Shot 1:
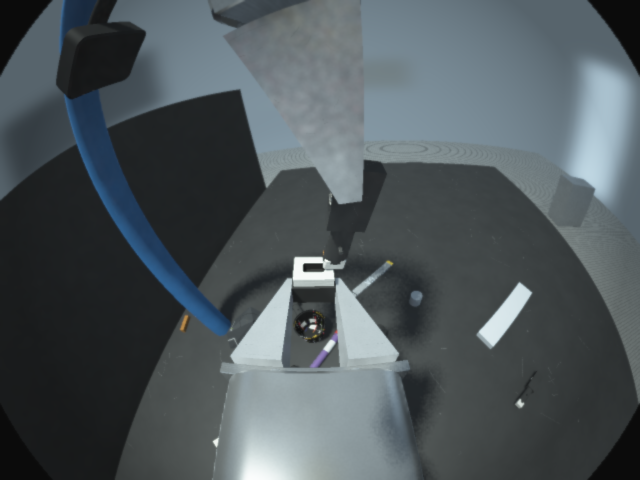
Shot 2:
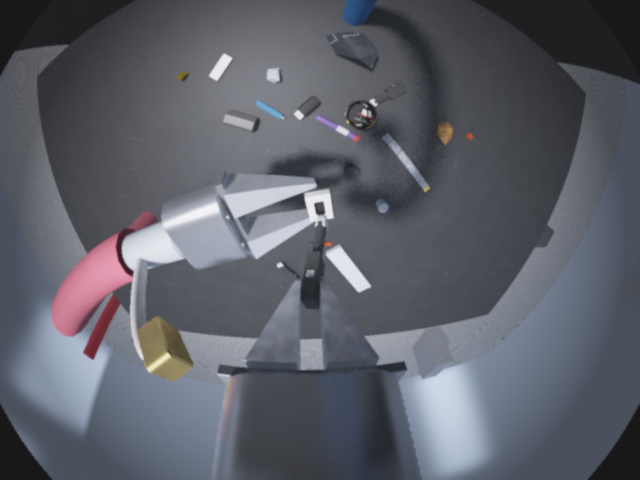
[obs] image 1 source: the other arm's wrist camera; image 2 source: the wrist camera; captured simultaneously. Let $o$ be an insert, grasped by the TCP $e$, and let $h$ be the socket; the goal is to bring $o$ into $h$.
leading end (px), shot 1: (332,264)
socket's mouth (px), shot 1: (313,267)
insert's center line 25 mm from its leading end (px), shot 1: (339,240)
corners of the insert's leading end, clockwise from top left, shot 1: (322,259), (341,259), (343,269), (323,269)
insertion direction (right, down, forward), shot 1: [-0.01, 0.79, 0.62]
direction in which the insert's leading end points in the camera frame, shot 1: [-0.12, 0.63, 0.77]
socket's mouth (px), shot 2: (319,208)
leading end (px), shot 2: (322,221)
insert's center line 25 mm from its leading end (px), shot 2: (318,244)
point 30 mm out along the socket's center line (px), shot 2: (323,233)
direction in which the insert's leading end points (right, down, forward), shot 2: [0.12, -0.80, 0.59]
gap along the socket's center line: 2.5 mm
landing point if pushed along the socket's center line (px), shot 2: (322,219)
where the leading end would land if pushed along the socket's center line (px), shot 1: (332,266)
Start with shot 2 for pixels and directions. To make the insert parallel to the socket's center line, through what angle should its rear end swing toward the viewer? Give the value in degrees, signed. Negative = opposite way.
6
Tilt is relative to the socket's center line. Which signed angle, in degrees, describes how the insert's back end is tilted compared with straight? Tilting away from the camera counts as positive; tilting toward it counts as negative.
+6°
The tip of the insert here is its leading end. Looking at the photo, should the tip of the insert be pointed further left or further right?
It should be pointed further left.
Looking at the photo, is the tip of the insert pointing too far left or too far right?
It's pointing too far right.
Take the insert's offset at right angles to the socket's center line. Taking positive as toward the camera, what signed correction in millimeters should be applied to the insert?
+12.8 mm
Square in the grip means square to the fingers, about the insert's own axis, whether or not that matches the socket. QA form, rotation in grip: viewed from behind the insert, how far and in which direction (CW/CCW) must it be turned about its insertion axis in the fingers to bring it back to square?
13° CW
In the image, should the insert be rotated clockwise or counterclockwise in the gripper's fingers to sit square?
clockwise
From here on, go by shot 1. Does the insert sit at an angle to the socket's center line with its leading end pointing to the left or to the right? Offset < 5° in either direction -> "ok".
left
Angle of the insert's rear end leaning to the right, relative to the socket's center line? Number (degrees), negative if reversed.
6
